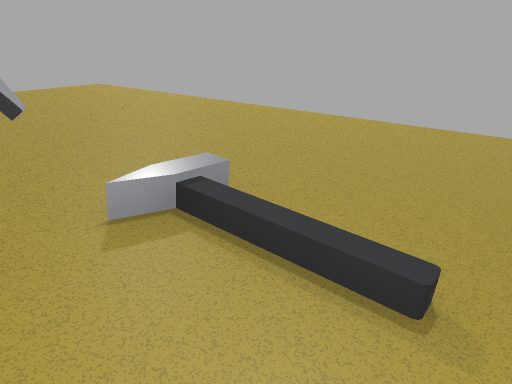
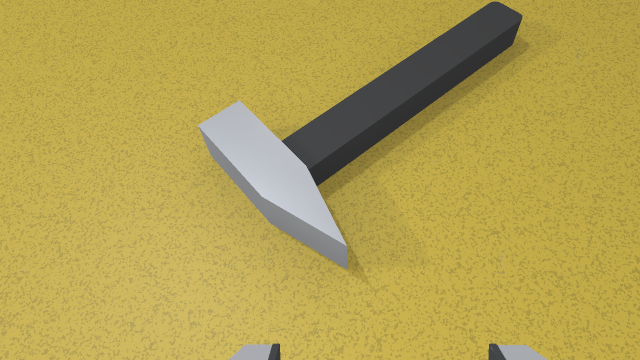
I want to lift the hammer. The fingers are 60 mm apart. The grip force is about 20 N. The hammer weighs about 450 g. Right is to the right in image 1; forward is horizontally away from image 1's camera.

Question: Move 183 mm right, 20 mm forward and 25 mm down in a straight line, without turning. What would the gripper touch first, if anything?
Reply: Nothing
